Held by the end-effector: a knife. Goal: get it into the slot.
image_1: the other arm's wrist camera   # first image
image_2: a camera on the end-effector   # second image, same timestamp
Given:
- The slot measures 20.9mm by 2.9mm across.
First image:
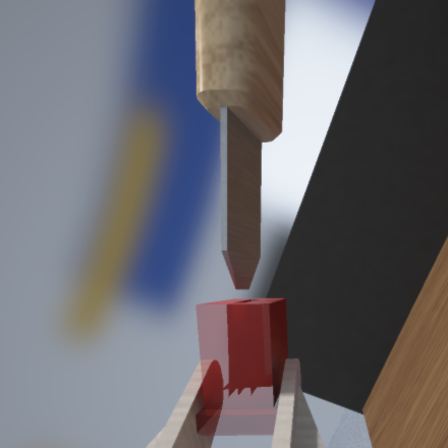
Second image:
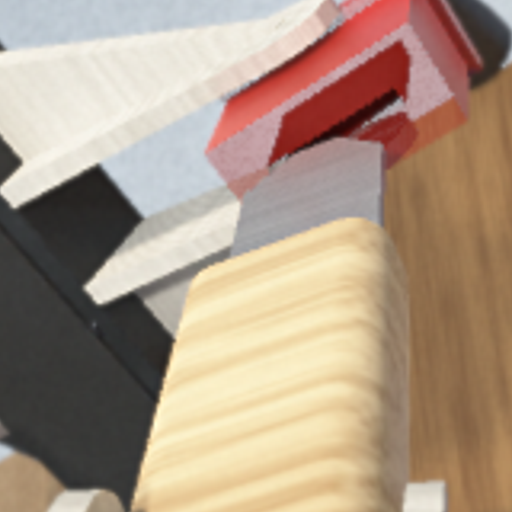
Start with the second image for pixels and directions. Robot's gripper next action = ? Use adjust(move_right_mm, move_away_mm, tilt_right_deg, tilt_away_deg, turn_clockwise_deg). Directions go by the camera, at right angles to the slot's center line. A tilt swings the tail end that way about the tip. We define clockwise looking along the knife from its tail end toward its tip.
adjust(1.9, -0.9, -3, -2, -11)
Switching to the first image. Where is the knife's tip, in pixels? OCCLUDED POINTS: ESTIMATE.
(242, 289)
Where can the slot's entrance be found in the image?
(248, 300)
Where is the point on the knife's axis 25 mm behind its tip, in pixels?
(243, 175)
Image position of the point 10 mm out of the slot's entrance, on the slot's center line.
(246, 258)
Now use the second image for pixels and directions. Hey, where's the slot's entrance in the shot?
(334, 137)
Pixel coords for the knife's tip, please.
(317, 147)
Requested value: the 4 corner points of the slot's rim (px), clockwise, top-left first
(265, 168), (394, 87), (406, 106), (278, 186)
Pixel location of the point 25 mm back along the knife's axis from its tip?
(305, 238)
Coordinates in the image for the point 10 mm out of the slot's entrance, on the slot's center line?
(328, 166)
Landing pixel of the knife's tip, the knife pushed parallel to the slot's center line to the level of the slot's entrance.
(319, 140)
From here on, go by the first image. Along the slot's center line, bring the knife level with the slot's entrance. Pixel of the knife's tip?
(243, 301)
